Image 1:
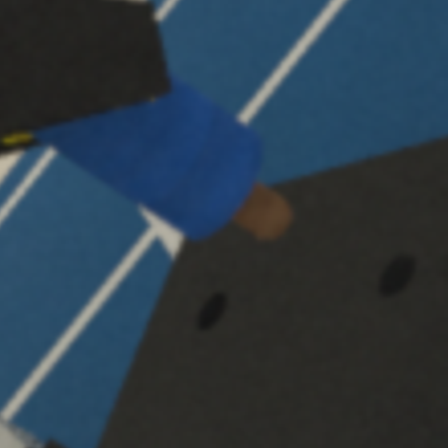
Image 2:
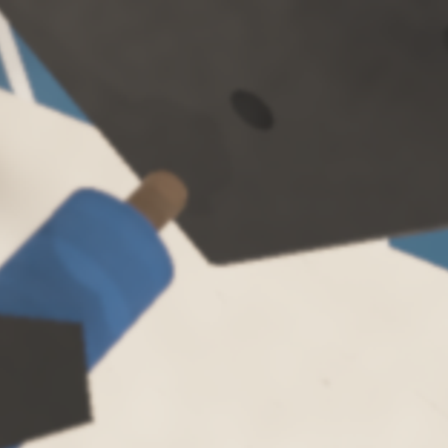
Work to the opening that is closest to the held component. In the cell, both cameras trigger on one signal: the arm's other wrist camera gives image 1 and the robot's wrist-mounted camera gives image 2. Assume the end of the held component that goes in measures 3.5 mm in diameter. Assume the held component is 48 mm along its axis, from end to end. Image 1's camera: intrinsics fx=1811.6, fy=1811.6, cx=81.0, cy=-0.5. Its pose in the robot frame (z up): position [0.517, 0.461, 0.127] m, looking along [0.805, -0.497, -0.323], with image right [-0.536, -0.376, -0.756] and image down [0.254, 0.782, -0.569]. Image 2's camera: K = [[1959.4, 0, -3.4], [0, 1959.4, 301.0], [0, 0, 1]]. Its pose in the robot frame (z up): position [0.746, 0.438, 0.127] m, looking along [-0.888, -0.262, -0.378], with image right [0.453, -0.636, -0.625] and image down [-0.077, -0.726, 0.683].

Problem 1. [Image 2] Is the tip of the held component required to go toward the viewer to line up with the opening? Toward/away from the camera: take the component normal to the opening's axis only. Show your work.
Image 2: tip at [171, 185], opening at [252, 110]
Image 1: tip at [279, 223], opening at [396, 275]
Let g be the gap along the axis, d the offset away from image 2's camera, and s the offset to the right in image 2
s ≈ -0.7 mm
In image 2 it looks 7.9 mm out along the axis: 0.85 g + 0.52 d = 7.9
In image 1 it looks 9.5 mm out along the axis: 0.85 g - 0.35 d + 0.4 s = 9.5
Solving: g = 10.6 mm, d = -2.2 mm
=> No
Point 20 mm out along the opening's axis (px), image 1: [211, 137]
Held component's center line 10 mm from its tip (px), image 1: [182, 157]
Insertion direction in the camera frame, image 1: [0.76, 0.57, 0.32]
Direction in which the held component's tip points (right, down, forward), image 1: [0.78, 0.54, 0.32]
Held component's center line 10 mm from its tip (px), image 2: [86, 275]
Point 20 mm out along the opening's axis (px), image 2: [91, 290]
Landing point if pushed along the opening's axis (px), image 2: [255, 91]
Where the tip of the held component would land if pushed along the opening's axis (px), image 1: [375, 293]

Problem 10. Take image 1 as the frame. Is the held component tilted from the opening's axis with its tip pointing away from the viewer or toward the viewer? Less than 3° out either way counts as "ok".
ok
